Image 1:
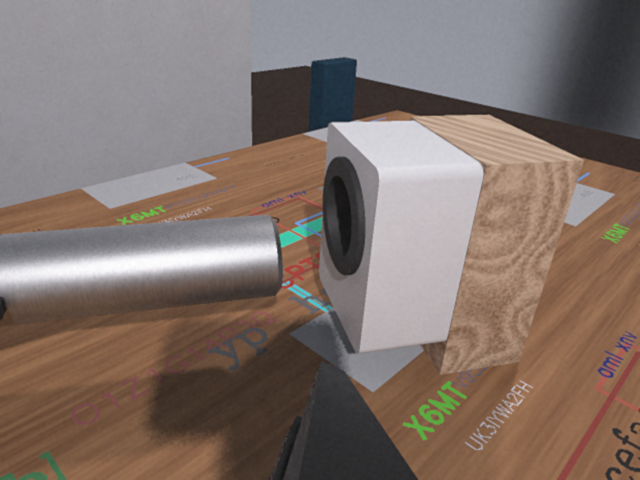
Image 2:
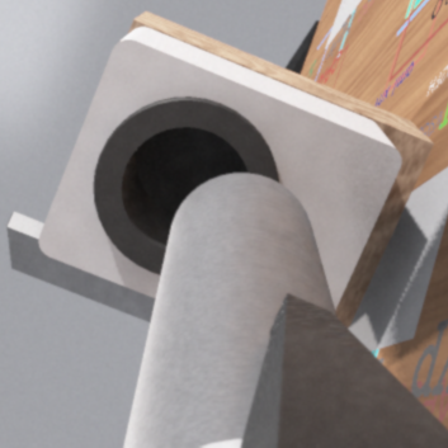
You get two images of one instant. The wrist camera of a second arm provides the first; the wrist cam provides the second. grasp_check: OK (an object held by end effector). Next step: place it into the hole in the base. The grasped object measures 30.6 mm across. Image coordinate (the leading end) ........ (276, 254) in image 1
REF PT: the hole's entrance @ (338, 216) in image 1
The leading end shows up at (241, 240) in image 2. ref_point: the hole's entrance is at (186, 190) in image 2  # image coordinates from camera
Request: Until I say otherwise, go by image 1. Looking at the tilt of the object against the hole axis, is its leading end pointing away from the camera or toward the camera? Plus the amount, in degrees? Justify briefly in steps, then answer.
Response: If it were straight, the object would be seen about 80° from end-on
It's seen about 81° from end-on
Its rear end leans 81 - 80 = 1° away from the camera, so its leading end points toward the camera
So: toward, 1°
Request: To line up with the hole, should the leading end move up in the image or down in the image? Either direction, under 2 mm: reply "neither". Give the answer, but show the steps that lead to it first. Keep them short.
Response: Leading end at (276, 254), hole at (338, 216)
Gap along the axis ≈ 23.7 mm
Pushed straight in, it lands at (336, 249)
Its miss has a component of 32.4 px down in the image
Scale that way ≈ 2.62 px/mm
Offset = 32.4 / 2.62 = 12.4 mm
So: up
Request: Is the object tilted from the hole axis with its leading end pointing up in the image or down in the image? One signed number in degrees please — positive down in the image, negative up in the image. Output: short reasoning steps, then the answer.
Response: Leading end at (276, 254)
50 mm back along its center line: (136, 267)
If it were straight, that would be at (136, 267)
The difference has a component of 0.5 px down in the image
At about 2.83 px/mm, that's 0.5 / 2.83 = 0.2 mm
Its rear end leans asin(0.2 / 50) = 0° that way
So: 0
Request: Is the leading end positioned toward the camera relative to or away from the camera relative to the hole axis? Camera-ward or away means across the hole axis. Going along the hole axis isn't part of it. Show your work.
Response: Image 1: leading end at (276, 254), hole at (338, 216)
Image 2: leading end at (241, 240), hole at (186, 190)
Let g be the gap along the axis, d the offset away from image 1's camera, and s the offset downward in image 1
s ≈ 12.4 mm
In image 1 it looks 24.4 mm out along the axis: 0.96 g + 0.29 d - 0.01 s = 24.4
In image 2 it looks 7.9 mm out along the axis: 0.25 g + 0.92 d - 0.31 s = 7.9
Solving: g = 23.6 mm, d = 6.3 mm
So: away
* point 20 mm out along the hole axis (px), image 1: (286, 220)
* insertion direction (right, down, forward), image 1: [0.97, -0.08, 0.24]
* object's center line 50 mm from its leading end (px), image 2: (244, 331)
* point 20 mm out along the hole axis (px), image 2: (181, 213)
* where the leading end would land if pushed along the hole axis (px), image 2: (241, 211)
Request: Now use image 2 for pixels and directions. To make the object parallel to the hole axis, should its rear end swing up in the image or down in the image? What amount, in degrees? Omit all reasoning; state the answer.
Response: 0°
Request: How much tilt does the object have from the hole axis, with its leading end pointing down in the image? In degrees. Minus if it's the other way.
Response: 0
